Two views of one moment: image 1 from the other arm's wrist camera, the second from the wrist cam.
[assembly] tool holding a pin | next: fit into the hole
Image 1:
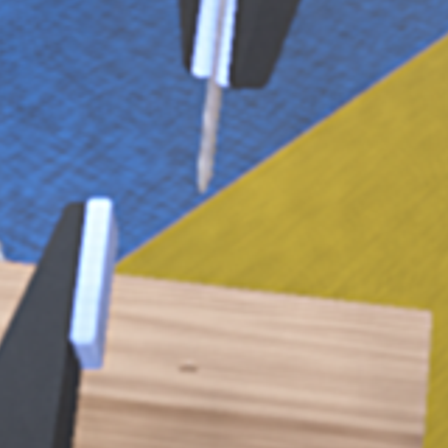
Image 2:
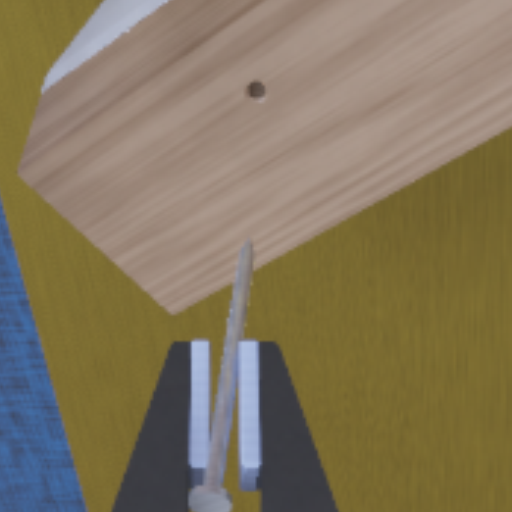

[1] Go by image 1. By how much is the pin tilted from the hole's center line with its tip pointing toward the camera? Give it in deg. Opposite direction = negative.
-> -1

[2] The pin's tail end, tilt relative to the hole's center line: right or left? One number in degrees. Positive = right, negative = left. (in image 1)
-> 4

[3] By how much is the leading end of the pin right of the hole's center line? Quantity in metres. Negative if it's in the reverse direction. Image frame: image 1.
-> 0.0014
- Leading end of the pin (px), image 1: [202, 192]
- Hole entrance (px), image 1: [188, 366]
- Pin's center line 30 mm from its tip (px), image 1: [222, 25]
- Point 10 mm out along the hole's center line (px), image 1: [189, 318]
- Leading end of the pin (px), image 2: [249, 238]
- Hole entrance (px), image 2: [257, 92]
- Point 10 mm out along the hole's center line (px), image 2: [255, 127]
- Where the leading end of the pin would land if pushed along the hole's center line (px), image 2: [256, 101]
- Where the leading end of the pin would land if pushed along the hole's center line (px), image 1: [196, 363]

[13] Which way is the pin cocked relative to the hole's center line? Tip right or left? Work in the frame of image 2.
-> Right
